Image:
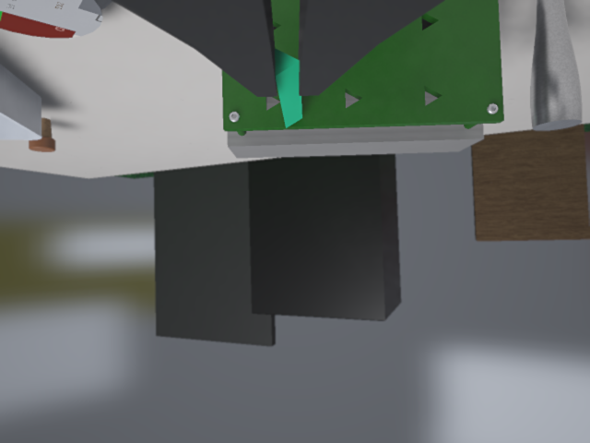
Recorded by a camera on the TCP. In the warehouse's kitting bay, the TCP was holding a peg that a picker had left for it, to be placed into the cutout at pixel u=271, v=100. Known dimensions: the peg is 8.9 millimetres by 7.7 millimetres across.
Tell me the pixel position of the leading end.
x=291, y=118
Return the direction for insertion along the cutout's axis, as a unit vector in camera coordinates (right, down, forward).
[0.01, 0.04, 1.00]
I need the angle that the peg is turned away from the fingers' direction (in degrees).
2
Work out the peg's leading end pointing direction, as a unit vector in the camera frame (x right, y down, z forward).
[0.03, 0.03, 1.00]
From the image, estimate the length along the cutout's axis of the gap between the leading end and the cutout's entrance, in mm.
1
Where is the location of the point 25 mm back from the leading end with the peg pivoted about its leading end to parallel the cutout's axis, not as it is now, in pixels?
x=290, y=100
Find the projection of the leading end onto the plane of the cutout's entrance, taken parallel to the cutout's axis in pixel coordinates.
x=291, y=119
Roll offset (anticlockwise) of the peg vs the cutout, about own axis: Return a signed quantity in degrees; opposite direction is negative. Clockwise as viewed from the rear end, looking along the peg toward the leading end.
0
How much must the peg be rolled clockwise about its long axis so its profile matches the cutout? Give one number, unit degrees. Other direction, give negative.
0
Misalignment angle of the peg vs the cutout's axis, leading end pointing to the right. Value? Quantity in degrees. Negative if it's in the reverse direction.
+2
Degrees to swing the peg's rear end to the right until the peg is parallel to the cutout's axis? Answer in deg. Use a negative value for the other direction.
+2
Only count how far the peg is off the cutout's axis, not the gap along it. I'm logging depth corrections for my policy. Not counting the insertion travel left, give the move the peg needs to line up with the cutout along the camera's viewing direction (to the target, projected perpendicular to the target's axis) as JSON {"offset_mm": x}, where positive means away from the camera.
{"offset_mm": 10}
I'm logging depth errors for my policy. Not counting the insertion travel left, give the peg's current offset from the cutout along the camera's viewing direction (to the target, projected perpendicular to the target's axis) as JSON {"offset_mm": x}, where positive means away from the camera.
{"offset_mm": -10}
